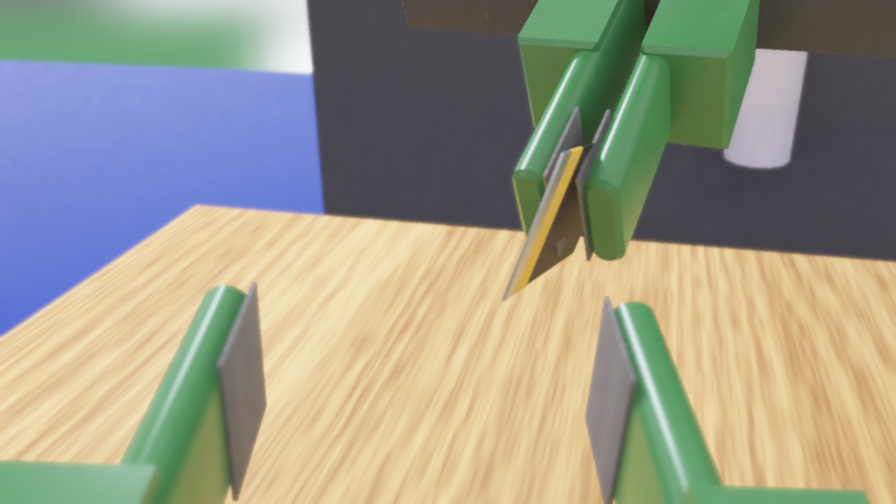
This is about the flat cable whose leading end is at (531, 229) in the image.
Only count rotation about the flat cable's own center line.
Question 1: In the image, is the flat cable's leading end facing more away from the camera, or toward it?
toward

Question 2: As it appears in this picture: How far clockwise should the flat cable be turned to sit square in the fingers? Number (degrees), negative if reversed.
-17
